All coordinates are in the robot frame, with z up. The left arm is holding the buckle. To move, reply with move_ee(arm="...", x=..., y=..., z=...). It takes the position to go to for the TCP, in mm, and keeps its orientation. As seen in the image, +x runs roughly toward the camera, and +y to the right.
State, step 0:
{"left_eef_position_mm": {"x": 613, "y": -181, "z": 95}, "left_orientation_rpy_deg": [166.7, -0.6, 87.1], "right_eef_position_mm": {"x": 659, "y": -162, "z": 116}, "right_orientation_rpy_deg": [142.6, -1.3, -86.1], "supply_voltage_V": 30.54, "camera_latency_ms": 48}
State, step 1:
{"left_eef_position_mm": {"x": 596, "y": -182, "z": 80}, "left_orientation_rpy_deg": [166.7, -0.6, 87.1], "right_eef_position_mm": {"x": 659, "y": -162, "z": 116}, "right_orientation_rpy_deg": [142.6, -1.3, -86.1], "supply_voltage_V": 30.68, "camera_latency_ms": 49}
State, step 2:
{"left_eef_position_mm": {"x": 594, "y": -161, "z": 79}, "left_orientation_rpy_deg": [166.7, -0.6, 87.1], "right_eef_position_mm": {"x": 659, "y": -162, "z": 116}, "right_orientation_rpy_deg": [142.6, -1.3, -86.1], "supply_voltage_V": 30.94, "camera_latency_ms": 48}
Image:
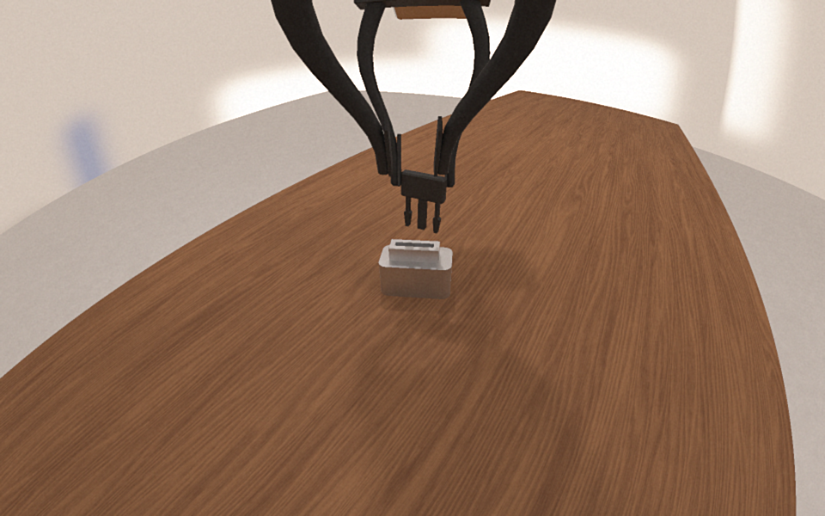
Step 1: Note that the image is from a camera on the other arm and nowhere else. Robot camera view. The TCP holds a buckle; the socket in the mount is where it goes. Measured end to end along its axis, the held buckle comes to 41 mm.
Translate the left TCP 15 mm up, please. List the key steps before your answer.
Now at {"x": 594, "y": -161, "z": 79}
Move by {"x": 0, "y": 0, "z": 15}
x: 594 + 0 = 594
y: -161 + 0 = -161
z: 79 + 15 = 94
Final answer: move_ee(arm="left", x=594, y=-161, z=94)
